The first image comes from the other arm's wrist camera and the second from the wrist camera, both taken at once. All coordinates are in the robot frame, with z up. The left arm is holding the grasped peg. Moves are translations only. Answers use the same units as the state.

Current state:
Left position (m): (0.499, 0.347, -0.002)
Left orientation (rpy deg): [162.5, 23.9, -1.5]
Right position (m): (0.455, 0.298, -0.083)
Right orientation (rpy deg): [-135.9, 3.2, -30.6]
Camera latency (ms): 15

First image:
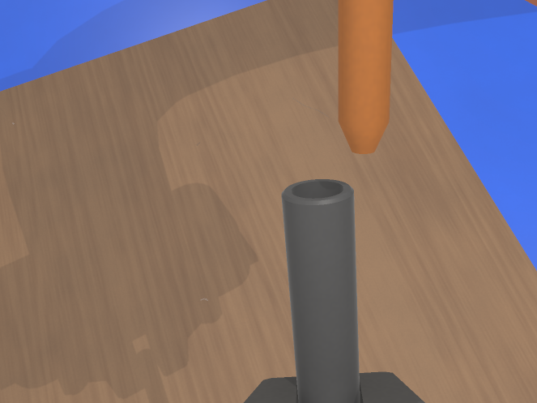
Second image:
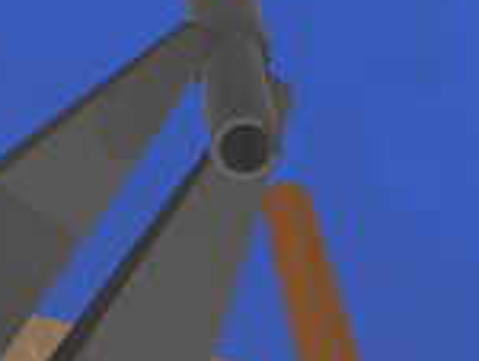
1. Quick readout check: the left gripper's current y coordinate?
0.347
